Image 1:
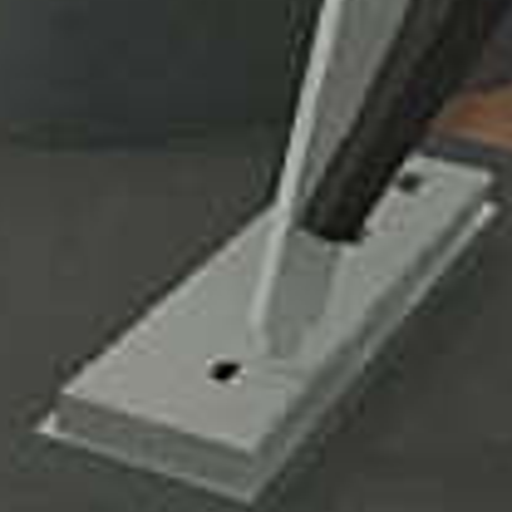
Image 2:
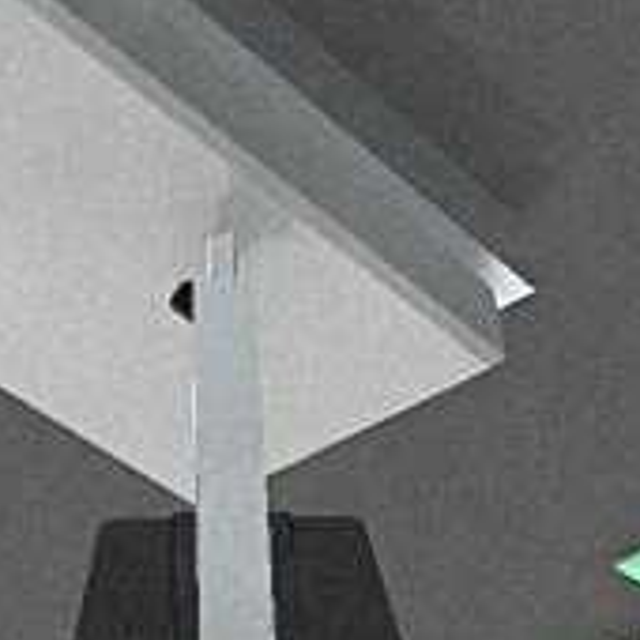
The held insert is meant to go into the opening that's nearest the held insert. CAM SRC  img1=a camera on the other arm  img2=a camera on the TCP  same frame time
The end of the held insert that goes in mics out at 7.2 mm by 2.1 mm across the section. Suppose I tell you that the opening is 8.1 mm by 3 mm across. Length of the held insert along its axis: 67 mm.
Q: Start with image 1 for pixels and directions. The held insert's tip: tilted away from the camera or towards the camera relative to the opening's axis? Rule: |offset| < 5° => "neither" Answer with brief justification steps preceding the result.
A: If it were straight, the held insert would be seen about 65° from end-on
It's seen about 66° from end-on
Its rear end leans 66 - 65 = 1° away from the camera, so its tip points towards the camera
Answer: neither
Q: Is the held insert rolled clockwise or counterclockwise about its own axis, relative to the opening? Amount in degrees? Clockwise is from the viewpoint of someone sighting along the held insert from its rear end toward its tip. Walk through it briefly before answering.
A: Across its tip, its midline runs from (257, 358) to (293, 354)
Matched to the opening, that would run from (268, 364) to (282, 349)
So it's rolled about 41° clockwise
Answer: clockwise, 41°
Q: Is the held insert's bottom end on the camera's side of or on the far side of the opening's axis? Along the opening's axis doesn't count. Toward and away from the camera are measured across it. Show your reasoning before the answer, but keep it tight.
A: Image 1: tip at (275, 356), opening at (224, 370)
Image 2: tip at (221, 261), opening at (209, 313)
Let g be the gap along the axis, d the offset away from image 1's camera, and s the offset to the right in image 1
s ≈ 7.7 mm
In image 1 it looks 3.7 mm out along the axis: 0.9 g + 0.44 d - 0.01 s = 3.7
In image 2 it looks 1.0 mm across the axis (right is positive): -0.81 d + 0.59 s = 1.0
Solving: g = 2.1 mm, d = 4.4 mm
Answer: far side
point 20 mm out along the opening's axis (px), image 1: (250, 260)
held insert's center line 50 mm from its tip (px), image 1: (352, 56)
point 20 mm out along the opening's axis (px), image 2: (217, 536)
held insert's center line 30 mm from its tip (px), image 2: (233, 629)
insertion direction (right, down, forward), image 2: [-0.01, -0.70, 0.71]
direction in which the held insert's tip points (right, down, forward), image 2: [0.00, -0.69, 0.72]
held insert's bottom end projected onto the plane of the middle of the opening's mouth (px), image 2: (220, 241)
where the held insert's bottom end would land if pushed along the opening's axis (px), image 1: (272, 367)
